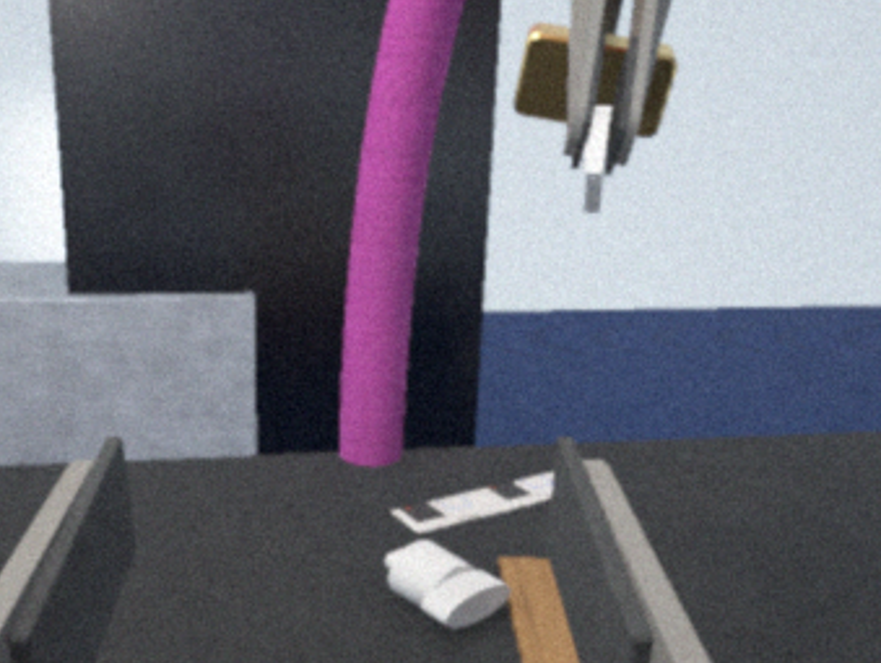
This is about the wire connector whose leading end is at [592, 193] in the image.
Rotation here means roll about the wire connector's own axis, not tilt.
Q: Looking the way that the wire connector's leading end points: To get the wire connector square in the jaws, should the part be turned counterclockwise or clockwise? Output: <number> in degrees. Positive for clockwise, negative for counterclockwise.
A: -11
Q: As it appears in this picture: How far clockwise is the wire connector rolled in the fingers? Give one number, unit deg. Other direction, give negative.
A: -11
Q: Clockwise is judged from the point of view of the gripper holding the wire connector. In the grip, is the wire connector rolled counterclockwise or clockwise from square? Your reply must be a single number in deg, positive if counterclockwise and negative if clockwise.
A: -11
